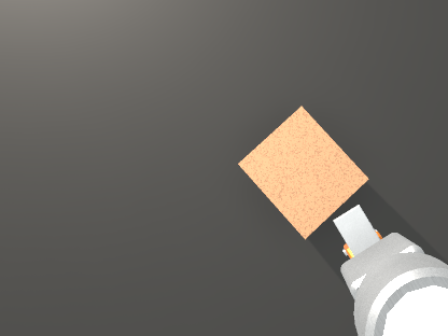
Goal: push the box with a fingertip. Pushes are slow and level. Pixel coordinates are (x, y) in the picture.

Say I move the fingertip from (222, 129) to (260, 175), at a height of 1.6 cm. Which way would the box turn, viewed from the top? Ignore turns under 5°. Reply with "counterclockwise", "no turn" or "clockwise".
counterclockwise
